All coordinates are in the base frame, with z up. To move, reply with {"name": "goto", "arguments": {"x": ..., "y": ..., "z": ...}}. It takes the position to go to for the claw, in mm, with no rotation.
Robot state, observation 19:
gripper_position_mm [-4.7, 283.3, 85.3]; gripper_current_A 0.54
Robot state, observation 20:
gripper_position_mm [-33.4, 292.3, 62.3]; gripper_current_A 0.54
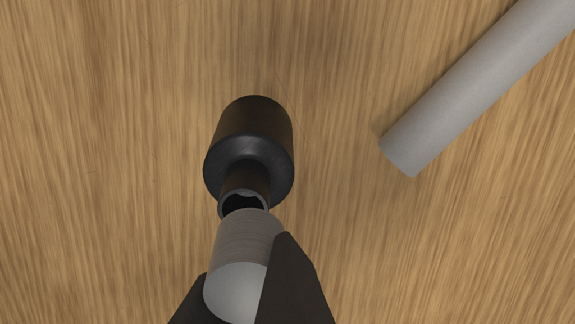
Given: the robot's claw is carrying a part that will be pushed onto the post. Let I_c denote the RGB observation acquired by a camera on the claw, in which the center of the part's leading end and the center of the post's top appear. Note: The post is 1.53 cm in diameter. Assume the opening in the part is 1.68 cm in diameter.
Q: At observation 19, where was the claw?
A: [-4.7, 283.3, 85.3]
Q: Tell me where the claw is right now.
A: [-33.4, 292.3, 62.3]
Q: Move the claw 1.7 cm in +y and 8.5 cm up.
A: {"name": "goto", "arguments": {"x": -33.4, "y": 309.3, "z": 147.3}}
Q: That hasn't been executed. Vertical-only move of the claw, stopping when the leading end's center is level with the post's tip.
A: {"name": "goto", "arguments": {"x": -33.4, "y": 292.3, "z": 53.7}}
